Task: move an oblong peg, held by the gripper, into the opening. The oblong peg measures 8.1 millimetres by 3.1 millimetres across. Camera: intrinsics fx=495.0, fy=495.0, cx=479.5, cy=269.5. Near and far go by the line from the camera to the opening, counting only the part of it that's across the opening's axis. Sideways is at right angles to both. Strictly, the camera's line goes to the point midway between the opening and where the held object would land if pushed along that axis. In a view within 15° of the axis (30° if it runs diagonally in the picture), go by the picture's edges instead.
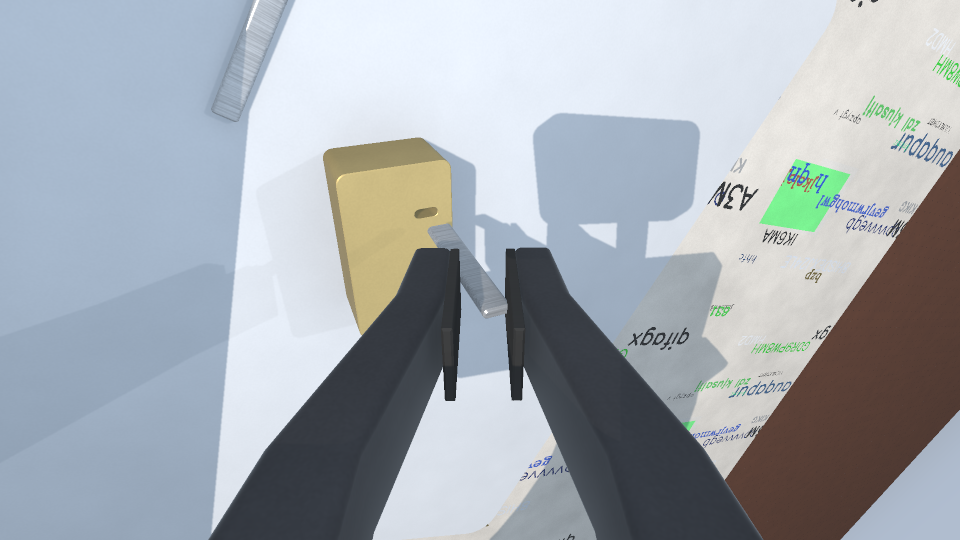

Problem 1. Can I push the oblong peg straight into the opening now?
Yes. It's lined up and straight, so guide it straight in.
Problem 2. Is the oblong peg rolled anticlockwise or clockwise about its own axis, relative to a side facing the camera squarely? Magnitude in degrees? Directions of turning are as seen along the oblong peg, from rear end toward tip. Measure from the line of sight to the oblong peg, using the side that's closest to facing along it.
clockwise, 28.6°
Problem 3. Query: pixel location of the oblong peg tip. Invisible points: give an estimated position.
(438, 228)
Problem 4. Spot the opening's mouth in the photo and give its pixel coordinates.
(426, 213)
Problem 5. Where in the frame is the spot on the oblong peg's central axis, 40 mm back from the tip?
(488, 298)
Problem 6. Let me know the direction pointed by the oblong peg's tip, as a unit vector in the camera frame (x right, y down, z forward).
[-0.39, -0.53, 0.75]
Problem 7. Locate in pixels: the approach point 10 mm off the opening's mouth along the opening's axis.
(436, 225)
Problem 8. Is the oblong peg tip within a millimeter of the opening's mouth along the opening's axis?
no
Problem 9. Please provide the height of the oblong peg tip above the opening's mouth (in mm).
12.5 mm
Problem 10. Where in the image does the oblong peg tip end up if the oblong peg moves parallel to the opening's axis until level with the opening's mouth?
(426, 212)
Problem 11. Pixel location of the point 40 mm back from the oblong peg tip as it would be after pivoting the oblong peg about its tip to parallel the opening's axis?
(489, 293)
